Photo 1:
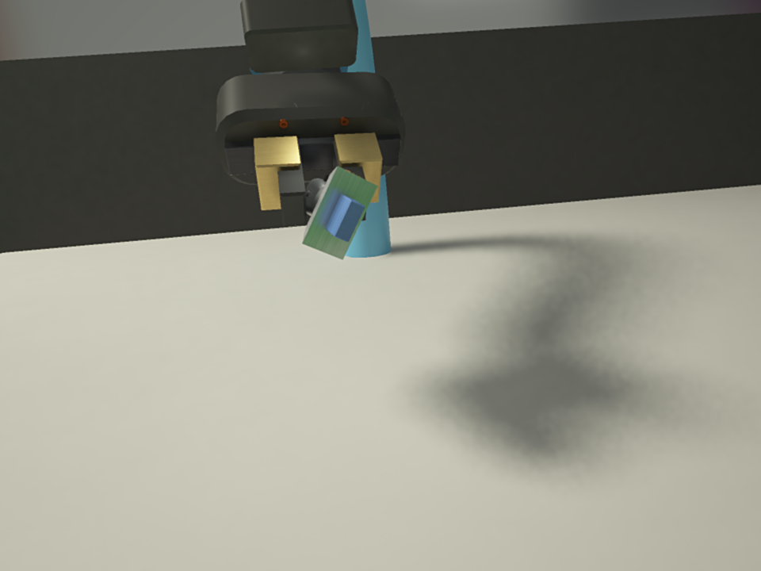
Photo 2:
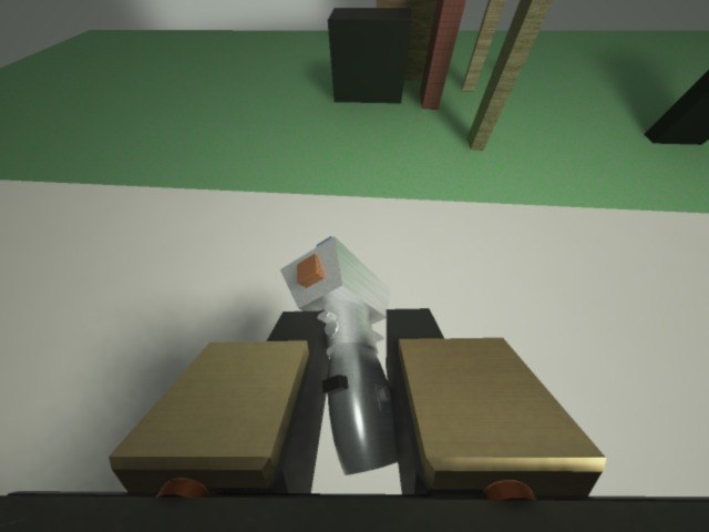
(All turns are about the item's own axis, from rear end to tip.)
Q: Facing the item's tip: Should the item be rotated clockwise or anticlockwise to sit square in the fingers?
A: Anticlockwise

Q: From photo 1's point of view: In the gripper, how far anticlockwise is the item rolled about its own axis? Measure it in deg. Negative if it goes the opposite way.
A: -29

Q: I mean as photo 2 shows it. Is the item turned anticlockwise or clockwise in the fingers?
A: Anticlockwise

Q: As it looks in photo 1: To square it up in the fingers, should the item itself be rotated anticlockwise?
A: Yes
